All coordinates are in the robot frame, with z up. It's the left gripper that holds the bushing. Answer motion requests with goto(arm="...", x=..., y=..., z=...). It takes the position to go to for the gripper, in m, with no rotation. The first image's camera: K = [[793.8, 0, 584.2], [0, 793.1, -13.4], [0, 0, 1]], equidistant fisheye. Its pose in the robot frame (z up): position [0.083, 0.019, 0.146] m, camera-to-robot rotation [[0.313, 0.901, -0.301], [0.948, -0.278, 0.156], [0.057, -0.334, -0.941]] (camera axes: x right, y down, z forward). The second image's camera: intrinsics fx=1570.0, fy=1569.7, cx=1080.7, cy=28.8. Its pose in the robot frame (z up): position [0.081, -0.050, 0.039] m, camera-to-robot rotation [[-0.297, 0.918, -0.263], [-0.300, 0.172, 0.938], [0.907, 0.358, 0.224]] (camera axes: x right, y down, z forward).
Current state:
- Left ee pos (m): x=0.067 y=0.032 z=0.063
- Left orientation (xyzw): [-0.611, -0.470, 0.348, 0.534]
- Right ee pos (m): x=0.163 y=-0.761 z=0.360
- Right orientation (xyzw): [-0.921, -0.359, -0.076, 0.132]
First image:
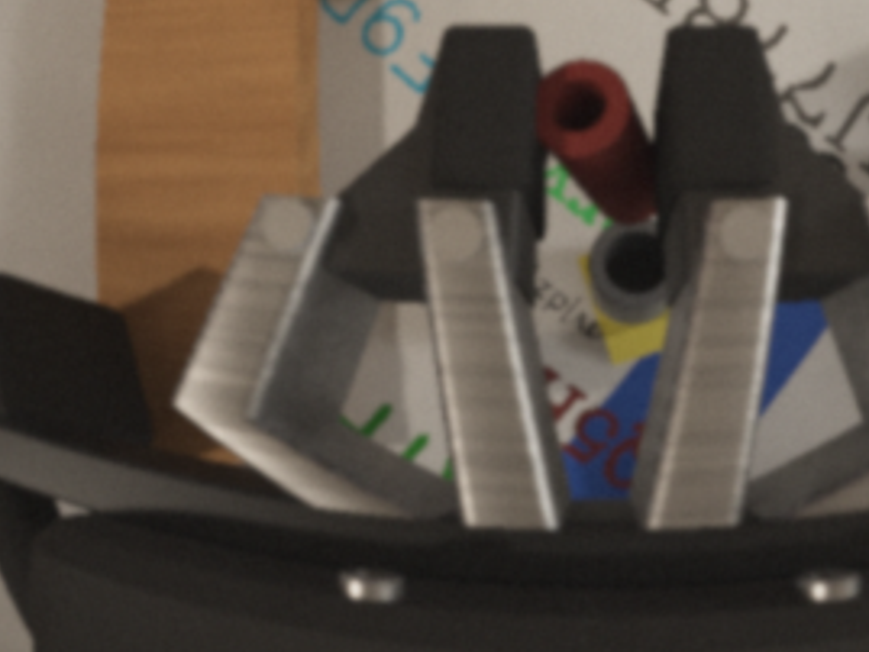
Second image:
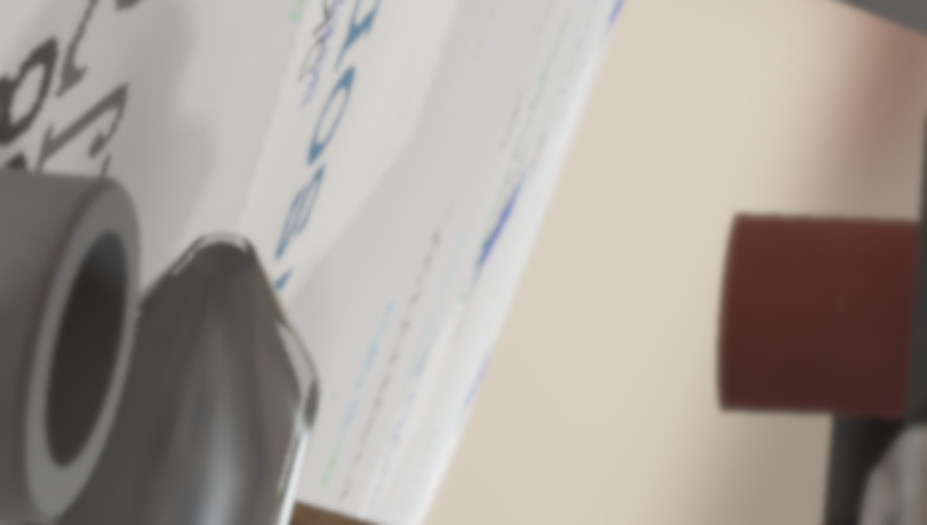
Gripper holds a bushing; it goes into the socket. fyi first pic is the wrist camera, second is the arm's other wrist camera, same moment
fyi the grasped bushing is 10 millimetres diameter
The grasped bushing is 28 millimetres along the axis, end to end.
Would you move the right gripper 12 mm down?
goto(arm="right", x=0.163, y=-0.761, z=0.348)
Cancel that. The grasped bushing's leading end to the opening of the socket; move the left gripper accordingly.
goto(arm="left", x=0.077, y=0.033, z=0.036)
